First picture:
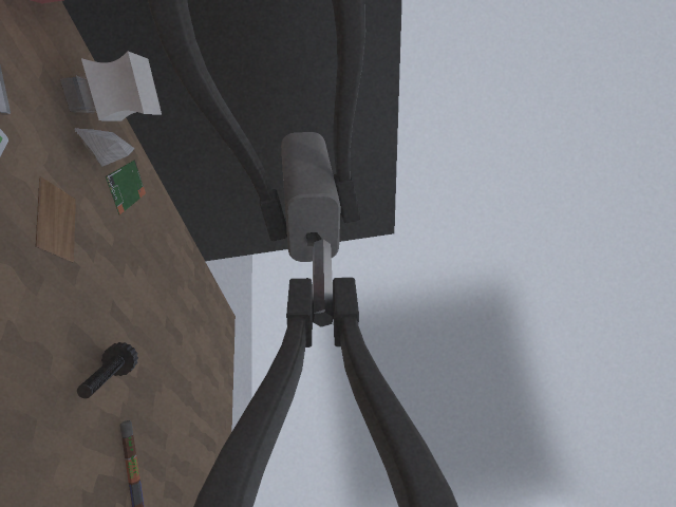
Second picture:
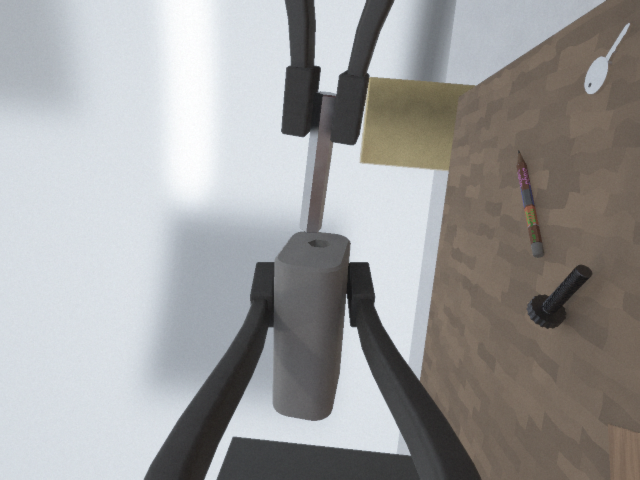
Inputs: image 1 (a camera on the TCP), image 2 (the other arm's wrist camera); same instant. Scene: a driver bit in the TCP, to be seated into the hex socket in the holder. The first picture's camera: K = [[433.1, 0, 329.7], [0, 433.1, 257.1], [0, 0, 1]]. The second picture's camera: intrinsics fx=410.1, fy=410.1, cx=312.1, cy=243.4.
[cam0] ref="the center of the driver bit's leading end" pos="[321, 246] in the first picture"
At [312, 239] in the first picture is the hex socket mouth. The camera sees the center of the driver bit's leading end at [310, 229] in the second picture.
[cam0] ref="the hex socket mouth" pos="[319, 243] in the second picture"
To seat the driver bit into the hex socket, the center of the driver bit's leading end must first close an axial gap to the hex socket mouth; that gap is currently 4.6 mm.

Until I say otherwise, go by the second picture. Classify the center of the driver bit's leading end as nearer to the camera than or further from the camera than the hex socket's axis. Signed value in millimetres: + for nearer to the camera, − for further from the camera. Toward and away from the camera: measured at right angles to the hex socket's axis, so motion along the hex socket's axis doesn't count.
-1

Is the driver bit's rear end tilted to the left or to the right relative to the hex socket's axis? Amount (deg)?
Right, 4°

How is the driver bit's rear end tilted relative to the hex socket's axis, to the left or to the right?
Right

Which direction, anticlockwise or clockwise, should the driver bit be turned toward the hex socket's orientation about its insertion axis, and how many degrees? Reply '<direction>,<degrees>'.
clockwise,21

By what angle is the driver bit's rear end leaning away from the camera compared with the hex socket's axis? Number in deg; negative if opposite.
-7

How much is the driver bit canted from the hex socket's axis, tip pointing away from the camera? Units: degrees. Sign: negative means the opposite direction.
7
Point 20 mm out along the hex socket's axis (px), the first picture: [316, 273]
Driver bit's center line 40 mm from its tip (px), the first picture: [322, 314]
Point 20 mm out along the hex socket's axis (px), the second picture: [322, 183]
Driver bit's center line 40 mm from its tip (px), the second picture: [326, 102]
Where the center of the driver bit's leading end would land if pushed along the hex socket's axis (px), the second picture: [309, 242]
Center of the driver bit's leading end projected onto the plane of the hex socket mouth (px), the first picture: [320, 239]

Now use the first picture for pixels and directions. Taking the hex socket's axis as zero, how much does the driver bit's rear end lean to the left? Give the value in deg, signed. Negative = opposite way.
5

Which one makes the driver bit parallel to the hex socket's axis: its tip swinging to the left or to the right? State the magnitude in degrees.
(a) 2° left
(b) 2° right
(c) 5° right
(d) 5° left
d
